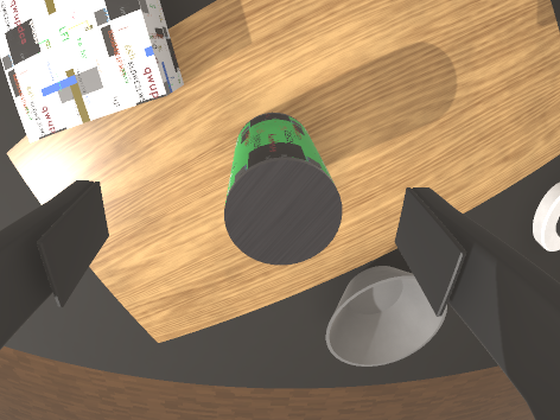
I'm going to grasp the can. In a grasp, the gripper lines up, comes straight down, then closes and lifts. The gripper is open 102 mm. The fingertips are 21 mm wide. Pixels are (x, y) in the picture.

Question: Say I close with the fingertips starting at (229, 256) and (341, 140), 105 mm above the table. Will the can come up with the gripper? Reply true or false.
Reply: true
